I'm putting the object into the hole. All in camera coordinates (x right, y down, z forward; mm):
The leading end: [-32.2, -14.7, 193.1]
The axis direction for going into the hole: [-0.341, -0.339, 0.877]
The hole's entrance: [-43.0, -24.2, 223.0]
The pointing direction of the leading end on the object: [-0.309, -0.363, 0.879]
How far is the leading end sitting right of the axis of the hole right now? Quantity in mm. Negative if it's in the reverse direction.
0
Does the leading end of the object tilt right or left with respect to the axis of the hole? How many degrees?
right, 2 degrees
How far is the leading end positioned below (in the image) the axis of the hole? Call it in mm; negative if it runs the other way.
-2
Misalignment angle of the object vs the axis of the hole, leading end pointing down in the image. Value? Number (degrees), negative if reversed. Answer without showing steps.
-1
